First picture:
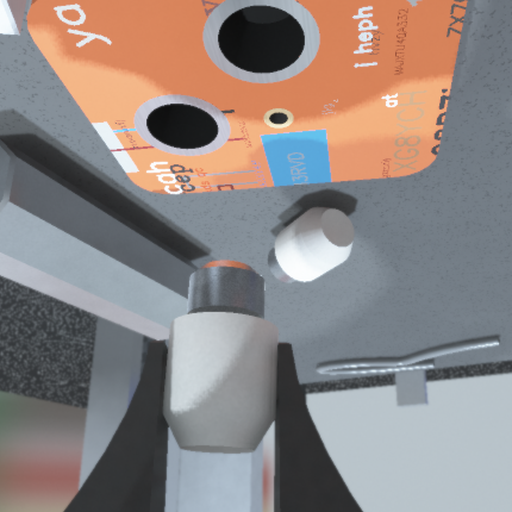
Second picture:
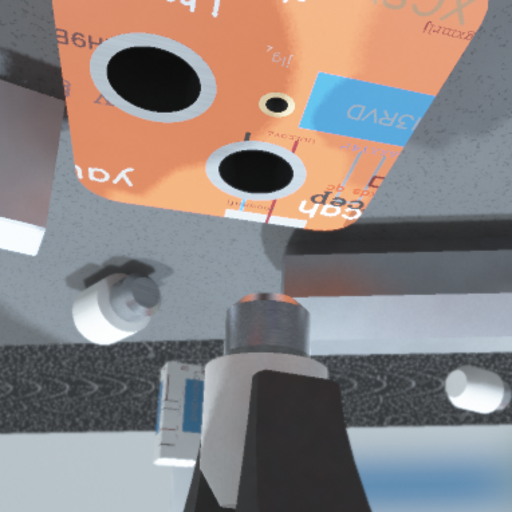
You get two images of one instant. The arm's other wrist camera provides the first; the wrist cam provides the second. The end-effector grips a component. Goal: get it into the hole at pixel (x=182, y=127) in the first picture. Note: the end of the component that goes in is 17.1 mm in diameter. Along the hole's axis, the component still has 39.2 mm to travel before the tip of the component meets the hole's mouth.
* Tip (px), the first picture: (228, 271)
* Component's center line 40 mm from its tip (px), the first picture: (217, 449)
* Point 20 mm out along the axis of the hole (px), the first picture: (177, 197)
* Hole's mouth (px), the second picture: (256, 172)
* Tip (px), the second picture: (268, 304)
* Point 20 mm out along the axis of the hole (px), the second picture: (253, 247)
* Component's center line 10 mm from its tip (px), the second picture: (267, 351)
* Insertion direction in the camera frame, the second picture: [0.00, -0.95, 0.32]
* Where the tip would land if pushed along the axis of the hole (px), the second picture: (273, 141)
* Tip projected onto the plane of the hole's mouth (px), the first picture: (233, 127)
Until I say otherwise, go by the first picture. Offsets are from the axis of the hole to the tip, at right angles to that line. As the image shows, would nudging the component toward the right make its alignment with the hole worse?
Yes
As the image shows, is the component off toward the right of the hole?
Yes
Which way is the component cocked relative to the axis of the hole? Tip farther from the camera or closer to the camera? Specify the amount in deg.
Closer, 0.8 degrees
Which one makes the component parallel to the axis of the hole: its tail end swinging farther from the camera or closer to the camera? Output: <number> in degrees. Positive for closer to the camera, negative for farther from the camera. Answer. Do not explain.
0.8
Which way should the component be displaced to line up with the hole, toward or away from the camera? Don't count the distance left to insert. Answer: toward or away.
away
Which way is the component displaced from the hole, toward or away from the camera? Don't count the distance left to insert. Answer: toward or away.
toward
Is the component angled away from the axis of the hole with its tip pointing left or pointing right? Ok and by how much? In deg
Right, 1.4 degrees
